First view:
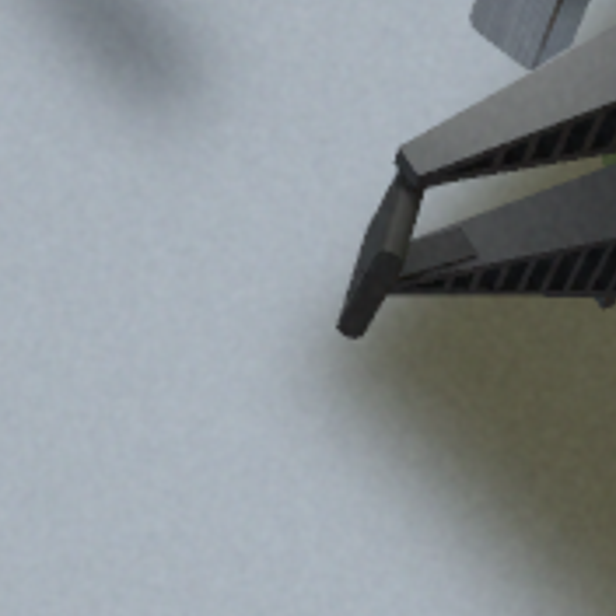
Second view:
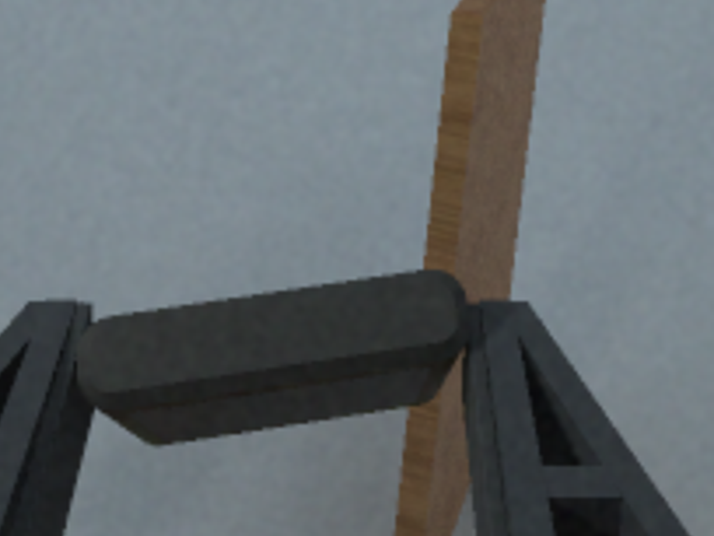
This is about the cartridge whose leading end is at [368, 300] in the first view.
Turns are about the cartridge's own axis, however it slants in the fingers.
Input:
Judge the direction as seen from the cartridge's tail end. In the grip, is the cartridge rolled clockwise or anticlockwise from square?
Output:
Anticlockwise
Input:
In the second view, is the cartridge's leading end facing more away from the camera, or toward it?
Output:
Away
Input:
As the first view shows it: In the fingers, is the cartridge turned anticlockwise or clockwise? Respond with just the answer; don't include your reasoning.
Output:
Clockwise
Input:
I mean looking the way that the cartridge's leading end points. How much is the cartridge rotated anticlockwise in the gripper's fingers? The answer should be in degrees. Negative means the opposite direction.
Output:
8
